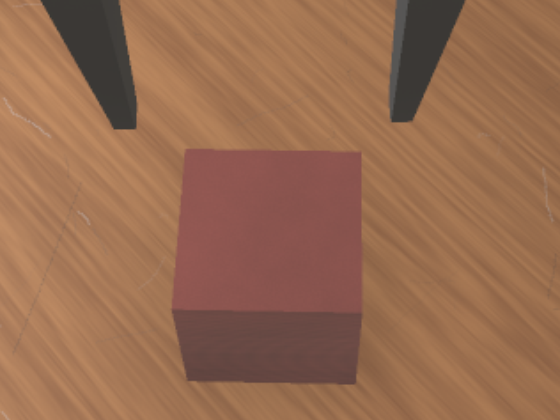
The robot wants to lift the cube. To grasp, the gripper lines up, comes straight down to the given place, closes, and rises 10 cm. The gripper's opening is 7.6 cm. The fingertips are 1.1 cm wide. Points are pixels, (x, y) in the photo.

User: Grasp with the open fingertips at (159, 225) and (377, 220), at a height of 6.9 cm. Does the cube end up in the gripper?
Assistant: No.
